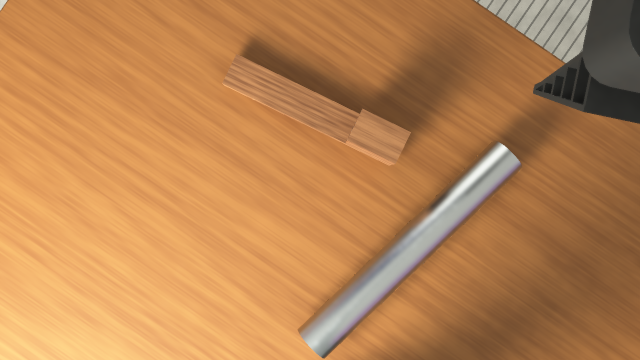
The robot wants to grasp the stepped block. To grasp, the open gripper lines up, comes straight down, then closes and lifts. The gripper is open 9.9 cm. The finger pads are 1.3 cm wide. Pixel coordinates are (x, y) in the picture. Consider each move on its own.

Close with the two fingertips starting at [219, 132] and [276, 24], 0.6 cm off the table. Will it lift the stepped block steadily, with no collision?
Yes.

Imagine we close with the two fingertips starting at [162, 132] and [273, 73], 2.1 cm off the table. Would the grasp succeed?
No

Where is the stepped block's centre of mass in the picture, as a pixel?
[342, 122]

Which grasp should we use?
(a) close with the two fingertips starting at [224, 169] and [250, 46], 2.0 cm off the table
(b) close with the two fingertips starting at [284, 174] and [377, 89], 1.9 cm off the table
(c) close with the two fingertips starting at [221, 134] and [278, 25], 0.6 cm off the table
(c)

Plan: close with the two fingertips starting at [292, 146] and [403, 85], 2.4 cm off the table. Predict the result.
It slips out as the fingers close.

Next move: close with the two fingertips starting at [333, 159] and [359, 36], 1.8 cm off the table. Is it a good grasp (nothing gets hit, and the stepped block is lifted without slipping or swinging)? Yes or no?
No

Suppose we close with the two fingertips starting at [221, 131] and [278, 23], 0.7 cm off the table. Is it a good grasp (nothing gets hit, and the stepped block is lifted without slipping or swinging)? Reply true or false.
true

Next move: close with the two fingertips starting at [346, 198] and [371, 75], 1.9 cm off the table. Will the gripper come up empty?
No
